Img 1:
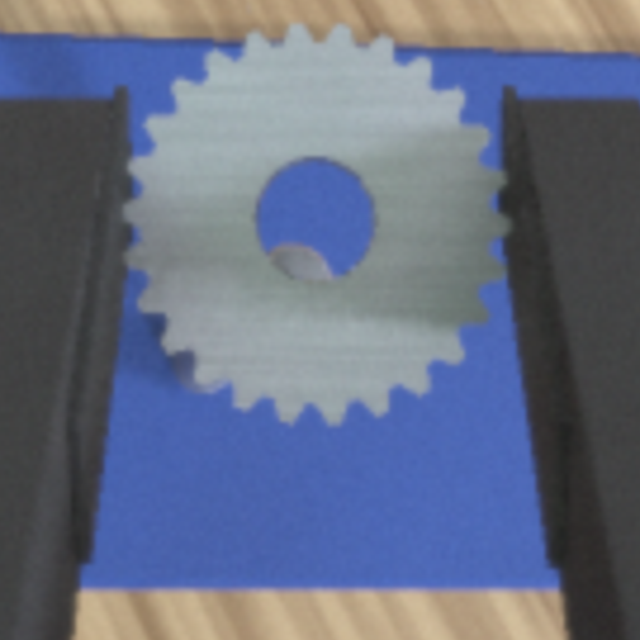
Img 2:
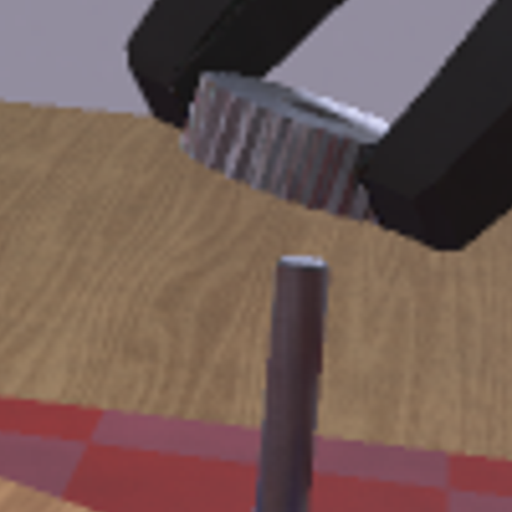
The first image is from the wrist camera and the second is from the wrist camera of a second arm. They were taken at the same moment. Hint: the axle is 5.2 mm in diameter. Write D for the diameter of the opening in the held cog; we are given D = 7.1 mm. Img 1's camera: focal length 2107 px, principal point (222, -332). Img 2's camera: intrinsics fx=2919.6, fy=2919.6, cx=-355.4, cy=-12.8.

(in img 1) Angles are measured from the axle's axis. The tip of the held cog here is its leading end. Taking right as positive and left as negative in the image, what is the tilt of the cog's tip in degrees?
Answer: 10°
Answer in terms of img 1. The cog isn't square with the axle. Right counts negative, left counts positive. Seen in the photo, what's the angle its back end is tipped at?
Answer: 10°
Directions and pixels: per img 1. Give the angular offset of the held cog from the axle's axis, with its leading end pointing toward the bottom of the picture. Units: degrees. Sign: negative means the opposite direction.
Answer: -9
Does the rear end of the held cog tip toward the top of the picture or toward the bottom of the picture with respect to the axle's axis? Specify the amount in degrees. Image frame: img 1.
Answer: Down, 9°
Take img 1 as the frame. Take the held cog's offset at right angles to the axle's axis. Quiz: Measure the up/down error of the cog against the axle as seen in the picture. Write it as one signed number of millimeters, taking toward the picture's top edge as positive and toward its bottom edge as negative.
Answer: +2.6 mm
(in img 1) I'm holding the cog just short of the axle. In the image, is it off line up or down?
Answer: up
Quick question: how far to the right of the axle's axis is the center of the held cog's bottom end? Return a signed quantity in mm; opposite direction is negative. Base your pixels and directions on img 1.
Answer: 0.0
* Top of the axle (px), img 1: (294, 283)
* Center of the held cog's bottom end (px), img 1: (315, 221)
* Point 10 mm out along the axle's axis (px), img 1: (323, 258)
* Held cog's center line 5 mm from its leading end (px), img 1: (315, 219)
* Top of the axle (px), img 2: (303, 260)
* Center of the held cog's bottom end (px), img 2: (293, 183)
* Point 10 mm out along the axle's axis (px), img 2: (312, 158)
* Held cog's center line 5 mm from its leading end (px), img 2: (310, 134)
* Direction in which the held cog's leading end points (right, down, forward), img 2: [-0.29, 0.94, 0.16]
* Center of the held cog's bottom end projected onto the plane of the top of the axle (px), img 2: (286, 263)
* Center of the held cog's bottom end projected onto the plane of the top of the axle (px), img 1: (293, 241)
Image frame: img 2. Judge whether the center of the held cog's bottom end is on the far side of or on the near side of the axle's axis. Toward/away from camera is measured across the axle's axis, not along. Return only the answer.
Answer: Near side
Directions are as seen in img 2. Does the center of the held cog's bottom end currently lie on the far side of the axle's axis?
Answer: No
